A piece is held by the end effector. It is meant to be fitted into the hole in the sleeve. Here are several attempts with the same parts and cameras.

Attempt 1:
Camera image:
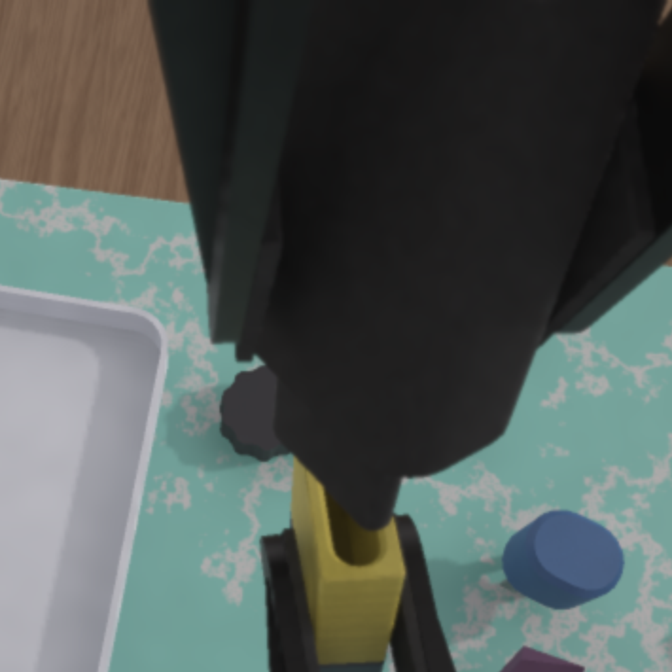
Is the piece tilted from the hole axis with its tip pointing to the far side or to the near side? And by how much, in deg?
Near side, 2°

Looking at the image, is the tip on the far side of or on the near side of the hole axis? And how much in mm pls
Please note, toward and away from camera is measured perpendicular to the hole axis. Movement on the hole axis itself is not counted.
Near side, 4 mm
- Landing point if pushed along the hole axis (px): (325, 505)
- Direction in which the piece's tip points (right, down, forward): [0.02, 0.65, 0.76]
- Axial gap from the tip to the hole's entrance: 9 mm

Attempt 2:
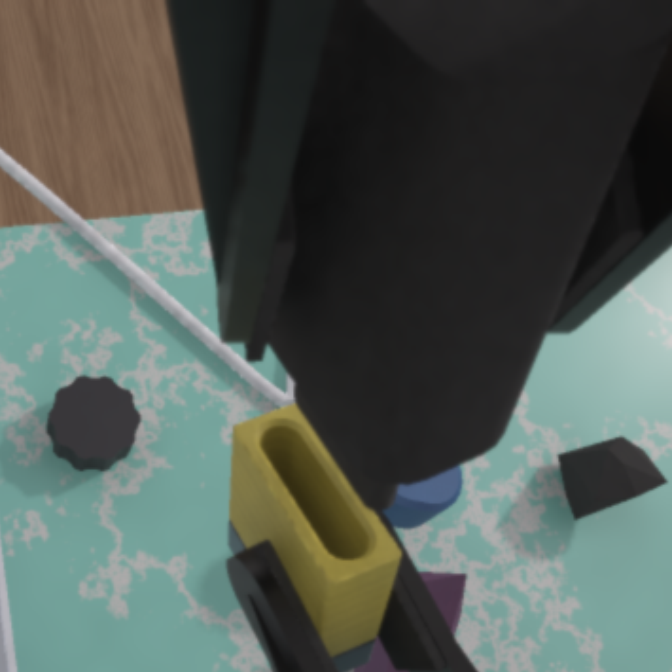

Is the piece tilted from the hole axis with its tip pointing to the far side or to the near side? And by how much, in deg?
Far side, 5°

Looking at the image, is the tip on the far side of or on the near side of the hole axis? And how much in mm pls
Far side, 3 mm
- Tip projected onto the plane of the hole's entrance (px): (336, 476)
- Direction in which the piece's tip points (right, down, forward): [0.07, 0.54, 0.84]
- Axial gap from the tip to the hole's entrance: 9 mm

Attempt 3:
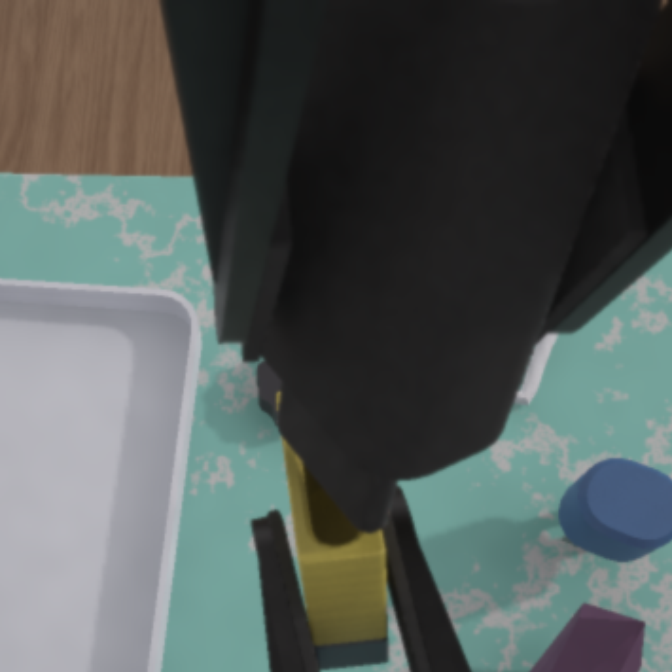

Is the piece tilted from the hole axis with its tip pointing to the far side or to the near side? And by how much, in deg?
Near side, 3°

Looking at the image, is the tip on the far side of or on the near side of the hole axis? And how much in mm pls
Near side, 4 mm
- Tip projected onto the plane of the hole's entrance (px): (329, 482)
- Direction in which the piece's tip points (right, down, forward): [0.02, 0.65, 0.76]
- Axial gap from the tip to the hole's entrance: 3 mm

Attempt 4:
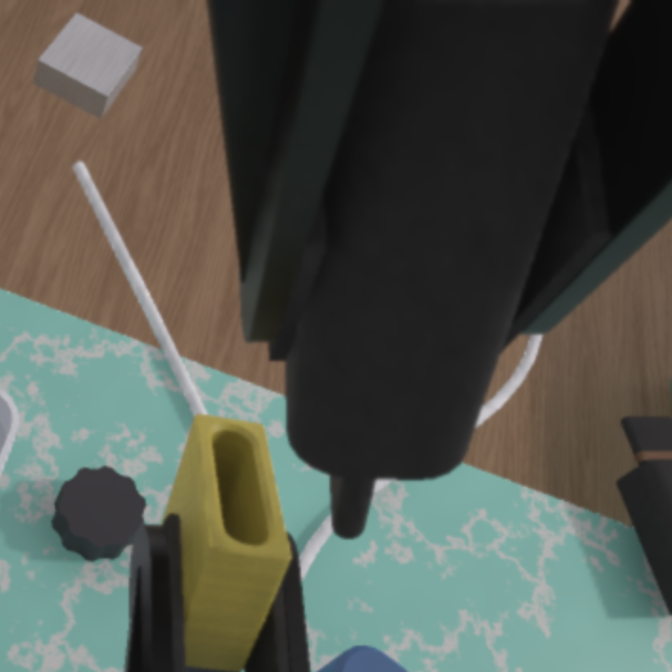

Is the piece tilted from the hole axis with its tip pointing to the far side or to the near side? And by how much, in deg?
Far side, 15°

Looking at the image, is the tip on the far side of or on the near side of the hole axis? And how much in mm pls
Near side, 2 mm
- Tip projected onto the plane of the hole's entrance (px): (322, 520)
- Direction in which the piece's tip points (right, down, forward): [0.02, 0.65, 0.76]
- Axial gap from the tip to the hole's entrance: 11 mm

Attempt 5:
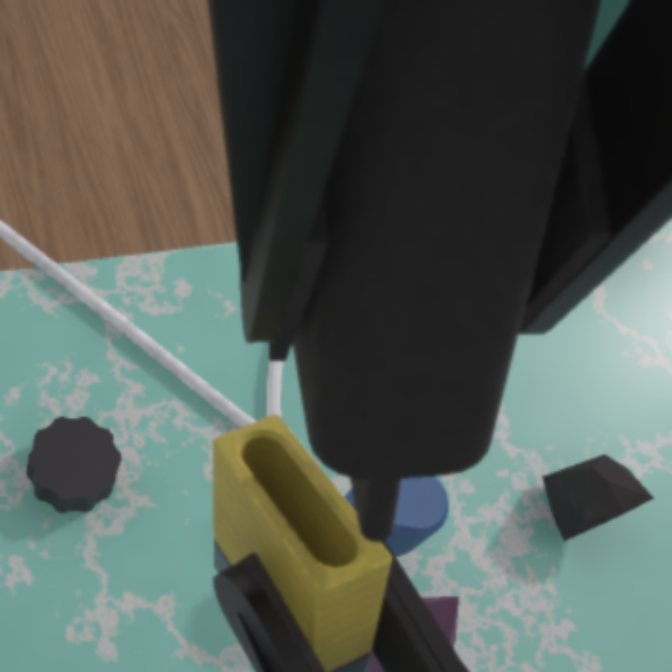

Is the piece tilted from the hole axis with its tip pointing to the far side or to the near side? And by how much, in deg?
0°
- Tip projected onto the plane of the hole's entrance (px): (361, 496)
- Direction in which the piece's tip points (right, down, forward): [0.09, 0.66, 0.75]
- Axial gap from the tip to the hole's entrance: 6 mm

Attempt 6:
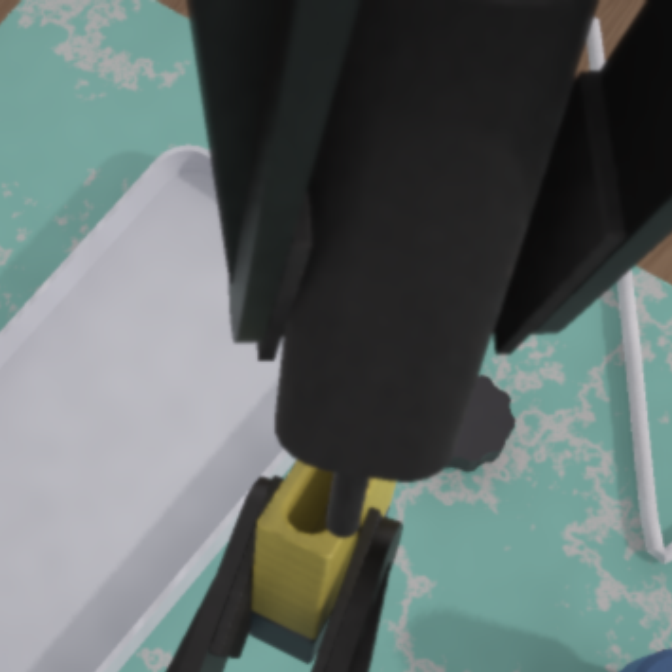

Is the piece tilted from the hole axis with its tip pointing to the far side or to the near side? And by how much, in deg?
Near side, 3°

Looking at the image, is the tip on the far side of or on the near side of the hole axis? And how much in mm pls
Near side, 7 mm
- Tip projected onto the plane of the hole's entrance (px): (345, 495)
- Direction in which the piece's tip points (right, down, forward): [0.02, 0.65, 0.76]
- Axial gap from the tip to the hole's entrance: 7 mm

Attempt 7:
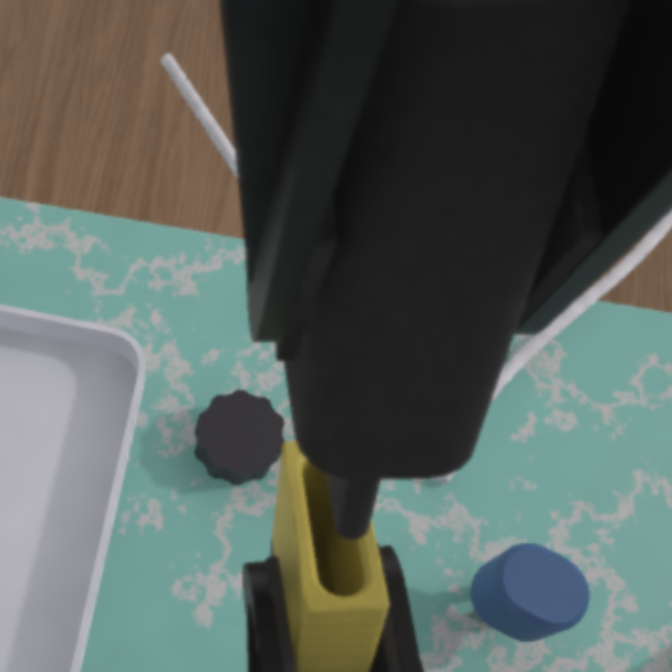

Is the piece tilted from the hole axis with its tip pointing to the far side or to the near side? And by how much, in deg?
0°

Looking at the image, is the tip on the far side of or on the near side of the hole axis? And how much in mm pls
0 mm
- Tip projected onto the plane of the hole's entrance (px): (332, 518)
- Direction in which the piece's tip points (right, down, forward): [0.02, 0.65, 0.76]
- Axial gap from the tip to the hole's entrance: 13 mm

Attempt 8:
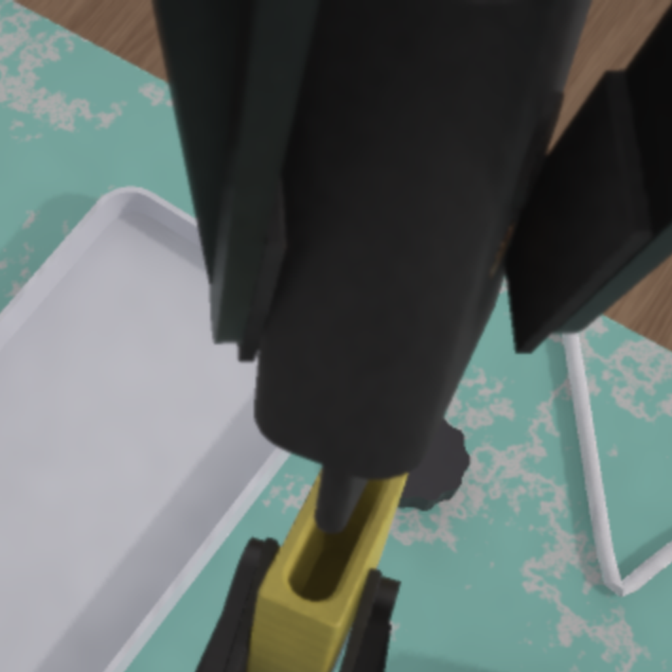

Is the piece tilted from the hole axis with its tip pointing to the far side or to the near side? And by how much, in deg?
Near side, 1°

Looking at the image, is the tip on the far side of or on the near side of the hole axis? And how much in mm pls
Far side, 7 mm
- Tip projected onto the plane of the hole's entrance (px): (348, 496)
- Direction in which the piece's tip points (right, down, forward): [0.02, 0.65, 0.76]
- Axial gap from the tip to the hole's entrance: 7 mm
